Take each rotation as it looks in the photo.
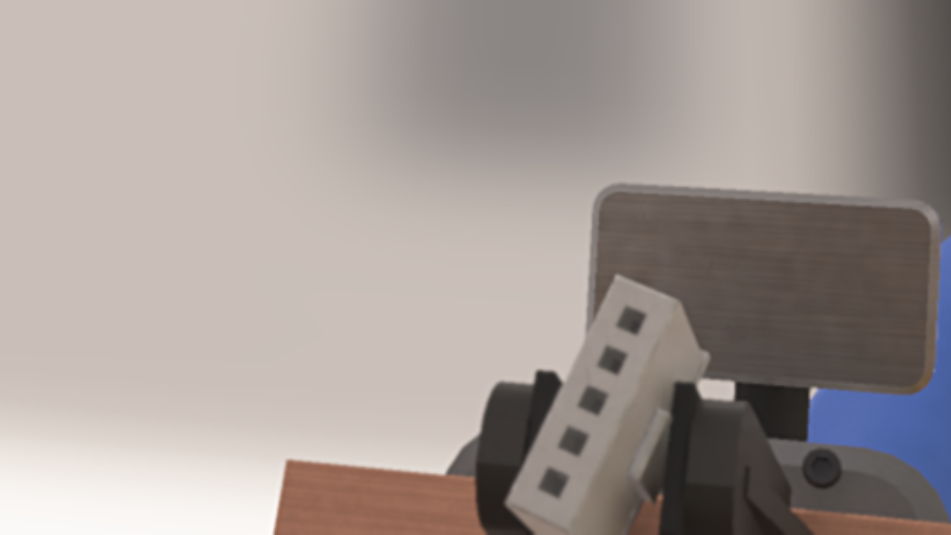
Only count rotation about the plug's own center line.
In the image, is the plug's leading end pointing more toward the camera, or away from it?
toward

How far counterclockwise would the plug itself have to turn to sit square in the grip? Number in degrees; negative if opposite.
+19

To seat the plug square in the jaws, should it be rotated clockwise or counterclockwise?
counterclockwise
